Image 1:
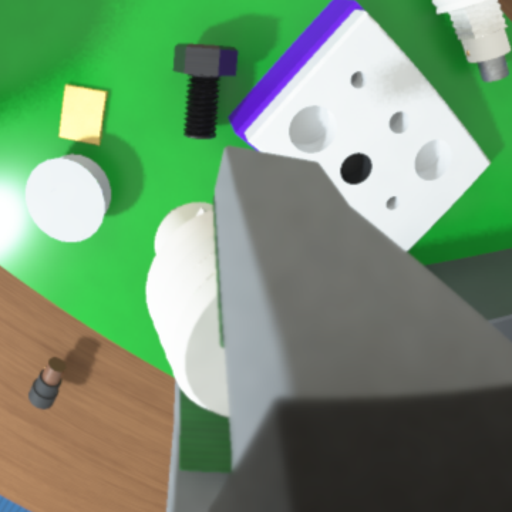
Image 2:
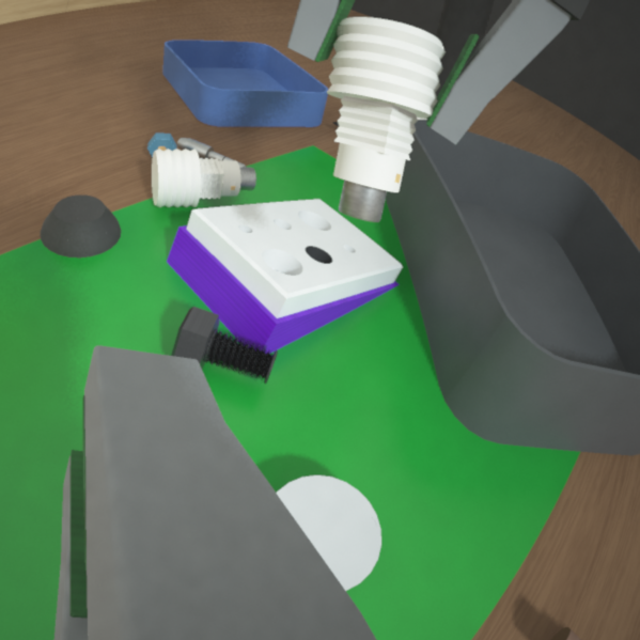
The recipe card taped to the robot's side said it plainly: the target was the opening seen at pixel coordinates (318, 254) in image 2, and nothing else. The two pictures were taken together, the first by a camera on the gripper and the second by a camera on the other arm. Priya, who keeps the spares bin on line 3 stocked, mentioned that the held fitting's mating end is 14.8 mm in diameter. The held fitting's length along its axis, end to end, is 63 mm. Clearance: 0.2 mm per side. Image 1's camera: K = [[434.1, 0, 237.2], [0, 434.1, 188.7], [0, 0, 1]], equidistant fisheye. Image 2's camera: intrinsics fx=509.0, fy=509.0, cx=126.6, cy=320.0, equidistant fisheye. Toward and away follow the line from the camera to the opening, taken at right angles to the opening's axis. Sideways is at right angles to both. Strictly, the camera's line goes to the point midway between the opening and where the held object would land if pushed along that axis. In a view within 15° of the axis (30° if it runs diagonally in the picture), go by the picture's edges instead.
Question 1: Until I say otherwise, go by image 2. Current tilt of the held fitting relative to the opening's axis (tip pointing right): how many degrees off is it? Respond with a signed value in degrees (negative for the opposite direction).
12

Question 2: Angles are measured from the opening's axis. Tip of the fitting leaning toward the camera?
Yes

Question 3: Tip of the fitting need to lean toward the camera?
No

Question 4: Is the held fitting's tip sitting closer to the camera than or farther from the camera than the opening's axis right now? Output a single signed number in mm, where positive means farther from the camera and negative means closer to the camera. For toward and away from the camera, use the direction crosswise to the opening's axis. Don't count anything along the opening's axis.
-75.5

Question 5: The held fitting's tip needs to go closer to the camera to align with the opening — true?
No
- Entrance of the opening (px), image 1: (356, 169)
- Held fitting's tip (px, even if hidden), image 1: (185, 228)
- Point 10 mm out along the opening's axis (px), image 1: (364, 178)
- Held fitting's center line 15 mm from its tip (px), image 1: (199, 246)
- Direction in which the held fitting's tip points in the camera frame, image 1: [-0.36, -0.25, 0.90]
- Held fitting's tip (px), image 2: (359, 216)
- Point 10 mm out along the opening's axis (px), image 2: (326, 238)
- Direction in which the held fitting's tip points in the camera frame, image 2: [-0.12, 0.91, 0.41]
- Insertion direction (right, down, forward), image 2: [-0.19, 0.74, 0.65]
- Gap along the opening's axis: 56.3 mm
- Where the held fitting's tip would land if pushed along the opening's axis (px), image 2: (296, 338)
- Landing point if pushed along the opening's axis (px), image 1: (184, 158)

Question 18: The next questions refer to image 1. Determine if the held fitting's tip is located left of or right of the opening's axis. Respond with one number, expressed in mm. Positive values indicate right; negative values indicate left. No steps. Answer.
-63.9

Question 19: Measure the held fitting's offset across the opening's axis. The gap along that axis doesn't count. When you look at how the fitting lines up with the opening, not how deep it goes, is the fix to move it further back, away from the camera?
Yes

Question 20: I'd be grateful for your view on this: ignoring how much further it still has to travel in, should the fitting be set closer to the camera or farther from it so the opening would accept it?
farther

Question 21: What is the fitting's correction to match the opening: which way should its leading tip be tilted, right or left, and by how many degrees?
Right, 17 degrees
